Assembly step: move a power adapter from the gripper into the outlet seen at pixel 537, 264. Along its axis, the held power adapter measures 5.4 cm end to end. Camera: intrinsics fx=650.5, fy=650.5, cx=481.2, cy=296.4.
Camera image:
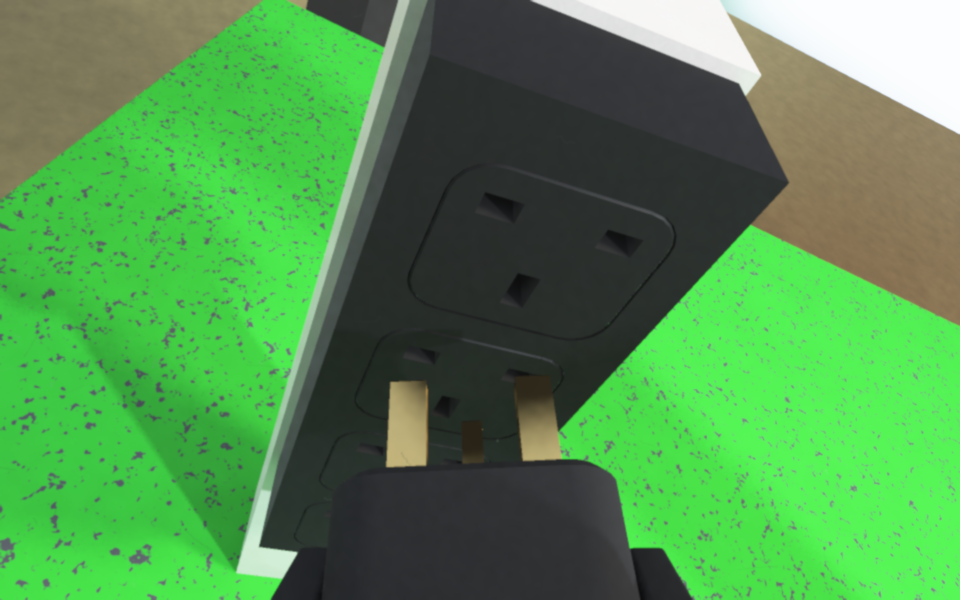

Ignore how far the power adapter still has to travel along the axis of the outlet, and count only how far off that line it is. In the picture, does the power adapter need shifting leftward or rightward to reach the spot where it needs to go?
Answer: It needs shifting rightward.

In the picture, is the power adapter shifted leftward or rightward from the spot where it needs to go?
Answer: It's shifted leftward.
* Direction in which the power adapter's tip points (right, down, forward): [-0.05, -0.76, 0.65]

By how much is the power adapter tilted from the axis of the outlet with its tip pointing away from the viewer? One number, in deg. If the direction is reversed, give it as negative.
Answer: -1
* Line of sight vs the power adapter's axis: 59°
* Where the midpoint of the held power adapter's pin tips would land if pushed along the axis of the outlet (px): [471, 352]
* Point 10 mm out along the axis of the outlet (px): [540, 307]

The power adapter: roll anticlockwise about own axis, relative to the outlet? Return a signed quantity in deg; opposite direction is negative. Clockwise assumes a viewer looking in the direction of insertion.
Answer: 21

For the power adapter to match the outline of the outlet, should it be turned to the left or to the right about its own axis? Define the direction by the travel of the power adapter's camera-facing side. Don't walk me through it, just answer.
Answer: Right
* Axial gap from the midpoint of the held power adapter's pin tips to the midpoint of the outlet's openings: 14 mm

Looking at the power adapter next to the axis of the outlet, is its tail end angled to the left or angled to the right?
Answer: Right

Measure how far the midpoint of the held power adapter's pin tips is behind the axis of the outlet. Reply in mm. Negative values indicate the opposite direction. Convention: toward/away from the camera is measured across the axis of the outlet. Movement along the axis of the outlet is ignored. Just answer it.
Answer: 25
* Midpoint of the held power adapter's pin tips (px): [471, 410]
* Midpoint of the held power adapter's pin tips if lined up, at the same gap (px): [542, 324]
